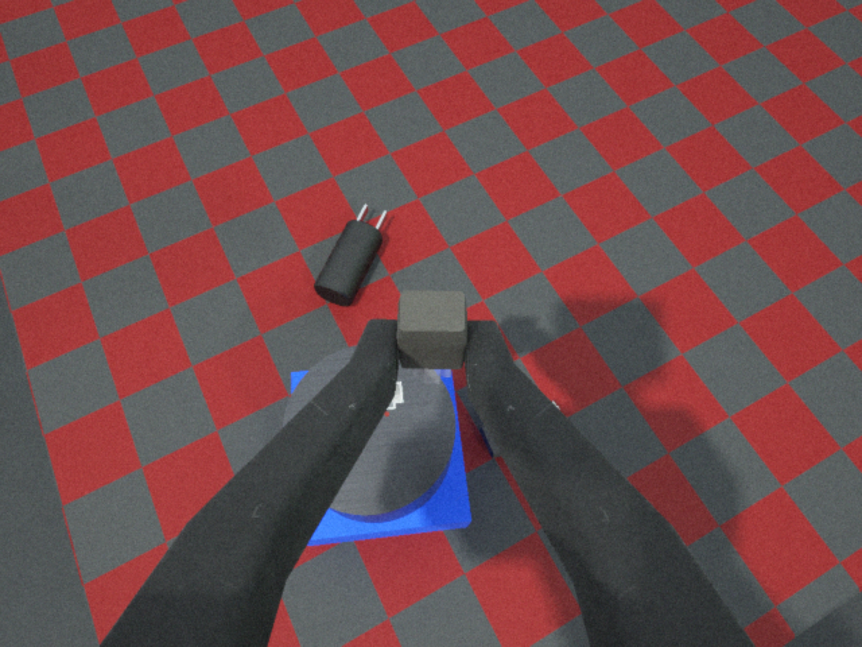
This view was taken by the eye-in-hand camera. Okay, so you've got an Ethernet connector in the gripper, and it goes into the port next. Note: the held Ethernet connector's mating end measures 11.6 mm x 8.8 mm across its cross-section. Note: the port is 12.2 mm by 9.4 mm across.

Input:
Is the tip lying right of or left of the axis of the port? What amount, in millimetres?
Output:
right, 17.5 mm

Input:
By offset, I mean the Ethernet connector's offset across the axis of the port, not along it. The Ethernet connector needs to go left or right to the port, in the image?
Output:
Left

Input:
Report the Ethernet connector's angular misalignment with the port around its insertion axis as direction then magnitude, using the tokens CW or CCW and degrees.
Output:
CW 7

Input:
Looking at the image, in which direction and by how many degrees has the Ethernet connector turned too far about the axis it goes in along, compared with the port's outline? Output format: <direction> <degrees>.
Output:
clockwise 7

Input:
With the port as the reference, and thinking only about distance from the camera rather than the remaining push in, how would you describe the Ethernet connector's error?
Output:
Closer to the camera than the target

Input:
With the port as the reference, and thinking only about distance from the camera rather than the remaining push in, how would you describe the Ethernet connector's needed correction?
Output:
Further from the camera
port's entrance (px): (385, 393)
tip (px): (431, 367)
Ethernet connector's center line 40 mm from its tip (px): (432, 312)
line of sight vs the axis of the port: 17°
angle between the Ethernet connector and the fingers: 47°
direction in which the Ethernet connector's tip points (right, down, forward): [0.00, 0.40, 0.91]
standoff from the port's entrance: 60.2 mm
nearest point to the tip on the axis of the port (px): (371, 338)
